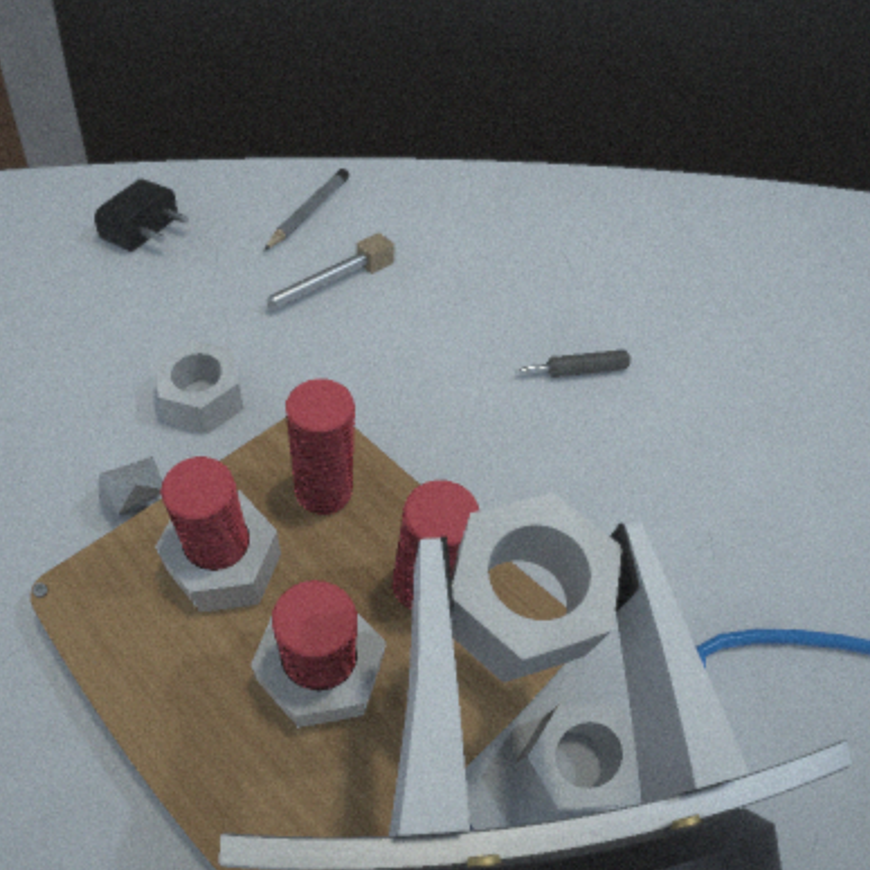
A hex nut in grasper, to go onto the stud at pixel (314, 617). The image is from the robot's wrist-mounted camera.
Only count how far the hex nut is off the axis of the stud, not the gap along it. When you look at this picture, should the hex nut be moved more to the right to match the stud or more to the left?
left
